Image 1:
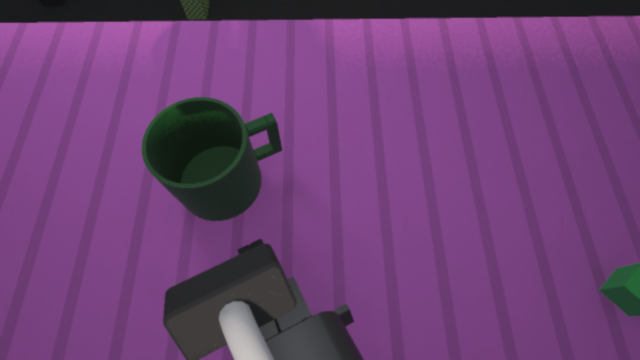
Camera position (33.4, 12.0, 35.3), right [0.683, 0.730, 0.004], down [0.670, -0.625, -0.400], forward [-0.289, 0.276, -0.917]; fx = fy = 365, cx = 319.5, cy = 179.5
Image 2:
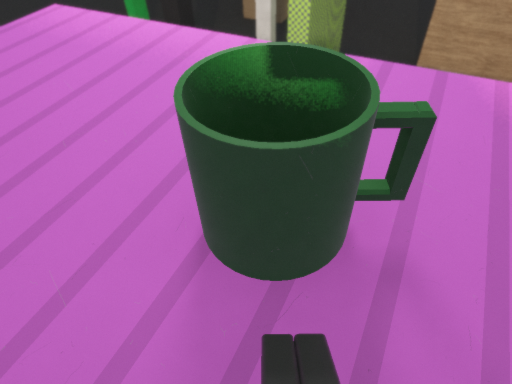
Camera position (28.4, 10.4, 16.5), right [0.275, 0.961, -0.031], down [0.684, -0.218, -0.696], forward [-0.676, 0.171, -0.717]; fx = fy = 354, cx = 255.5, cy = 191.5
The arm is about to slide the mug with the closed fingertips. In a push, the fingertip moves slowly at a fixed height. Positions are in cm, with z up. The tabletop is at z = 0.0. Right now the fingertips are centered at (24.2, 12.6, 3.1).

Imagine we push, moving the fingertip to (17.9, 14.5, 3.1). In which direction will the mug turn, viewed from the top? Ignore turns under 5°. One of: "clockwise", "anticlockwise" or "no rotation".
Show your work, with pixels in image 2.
The push goes from (293, 355) to (285, 217).
In image 2, it goes mostly up.
The center of mass is at (285, 172). Projected to the push's height, it's at (285, 179).
The push's line passes through the center of mass.
Pushing up, through the center of mass, slides it with almost no turn.
Answer: no rotation

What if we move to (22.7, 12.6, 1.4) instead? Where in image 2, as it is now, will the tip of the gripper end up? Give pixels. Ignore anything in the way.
(279, 336)

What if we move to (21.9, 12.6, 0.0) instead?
(274, 333)

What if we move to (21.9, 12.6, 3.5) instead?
(273, 295)

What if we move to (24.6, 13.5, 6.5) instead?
(331, 319)

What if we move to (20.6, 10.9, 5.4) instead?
(219, 253)

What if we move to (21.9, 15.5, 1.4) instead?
(332, 301)
